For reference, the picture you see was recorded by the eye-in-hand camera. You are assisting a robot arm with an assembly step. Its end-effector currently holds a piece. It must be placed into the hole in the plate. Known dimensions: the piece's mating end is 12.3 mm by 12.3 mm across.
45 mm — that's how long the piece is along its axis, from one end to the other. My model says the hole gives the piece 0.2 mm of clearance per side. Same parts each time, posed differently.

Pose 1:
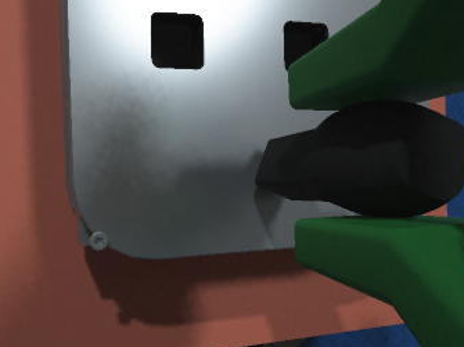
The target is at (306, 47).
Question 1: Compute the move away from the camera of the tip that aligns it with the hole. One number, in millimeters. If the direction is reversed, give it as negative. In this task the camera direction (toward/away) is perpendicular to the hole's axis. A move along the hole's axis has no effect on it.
18.3

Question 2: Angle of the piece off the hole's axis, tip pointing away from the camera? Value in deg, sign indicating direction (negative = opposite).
1
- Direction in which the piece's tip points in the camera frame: [-0.24, 0.02, 0.97]

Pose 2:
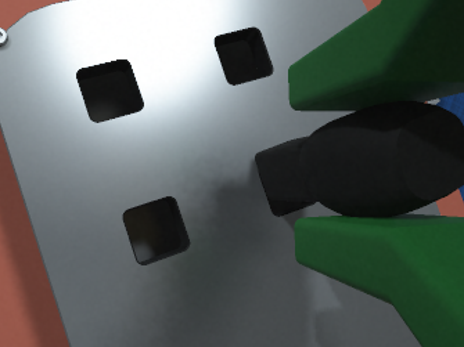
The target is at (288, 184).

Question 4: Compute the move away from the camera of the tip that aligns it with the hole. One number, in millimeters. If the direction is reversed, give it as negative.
1.1

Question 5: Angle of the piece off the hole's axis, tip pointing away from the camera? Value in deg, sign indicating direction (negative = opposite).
0
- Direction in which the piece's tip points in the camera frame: [-0.24, 0.02, 0.97]

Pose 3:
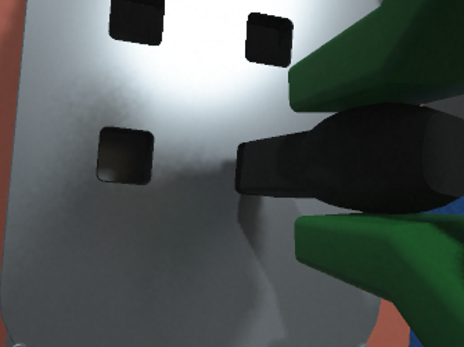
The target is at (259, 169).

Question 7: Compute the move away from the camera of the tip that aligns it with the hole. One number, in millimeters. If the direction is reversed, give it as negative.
2.7

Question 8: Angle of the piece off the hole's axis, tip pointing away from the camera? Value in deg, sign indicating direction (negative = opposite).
-11
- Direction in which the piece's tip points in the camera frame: [-0.42, 0.02, 0.91]

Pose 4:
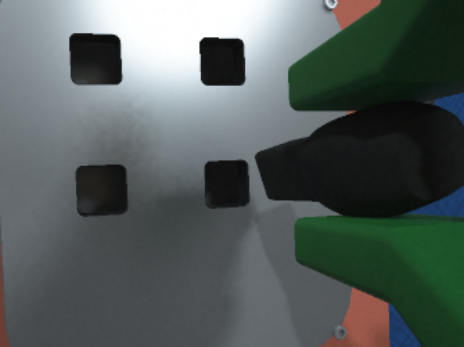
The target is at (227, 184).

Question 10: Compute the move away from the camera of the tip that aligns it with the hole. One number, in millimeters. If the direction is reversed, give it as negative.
-6.9

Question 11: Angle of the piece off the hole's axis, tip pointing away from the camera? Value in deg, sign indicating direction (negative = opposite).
0
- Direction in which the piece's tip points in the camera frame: [-0.24, 0.02, 0.97]

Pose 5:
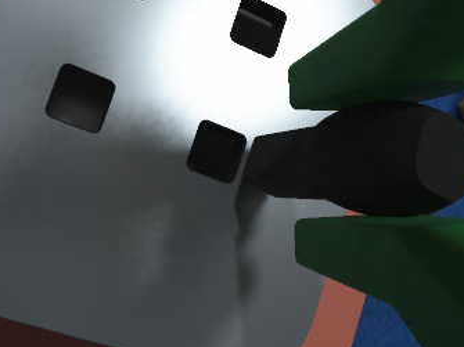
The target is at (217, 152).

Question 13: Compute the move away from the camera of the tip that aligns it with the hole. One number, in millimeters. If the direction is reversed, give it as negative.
-10.3

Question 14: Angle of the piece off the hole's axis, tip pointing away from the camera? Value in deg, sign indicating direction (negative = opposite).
-8
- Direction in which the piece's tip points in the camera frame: [-0.38, 0.00, 0.92]

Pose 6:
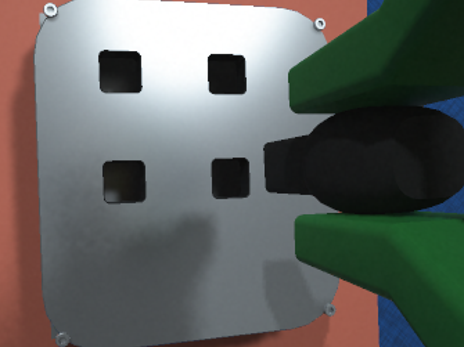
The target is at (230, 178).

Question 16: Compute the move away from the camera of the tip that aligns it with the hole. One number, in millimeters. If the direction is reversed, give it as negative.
0.1

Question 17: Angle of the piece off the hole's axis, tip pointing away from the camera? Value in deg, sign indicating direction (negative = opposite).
2
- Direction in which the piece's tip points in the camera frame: [-0.19, -0.01, 0.98]

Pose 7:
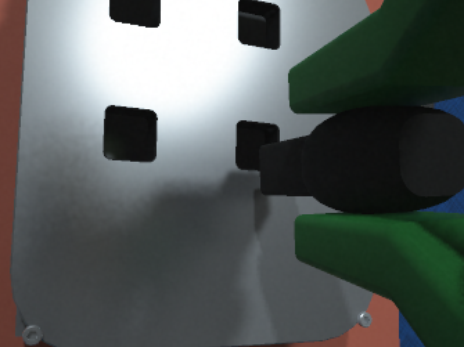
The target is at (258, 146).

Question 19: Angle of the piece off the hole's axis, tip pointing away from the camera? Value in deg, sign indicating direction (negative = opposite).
5
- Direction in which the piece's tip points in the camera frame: [-0.24, 0.02, 0.97]

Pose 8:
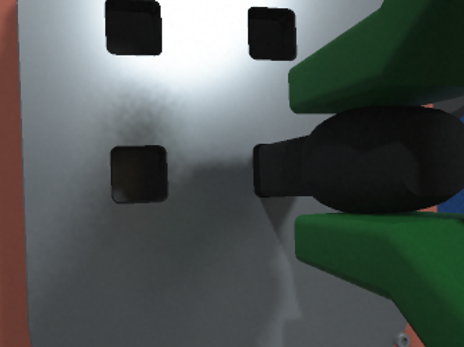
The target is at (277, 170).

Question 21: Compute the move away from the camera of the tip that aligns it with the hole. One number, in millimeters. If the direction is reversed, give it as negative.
0.0

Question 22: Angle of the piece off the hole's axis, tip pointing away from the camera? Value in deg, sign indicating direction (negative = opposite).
0
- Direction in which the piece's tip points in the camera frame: [-0.24, 0.02, 0.97]
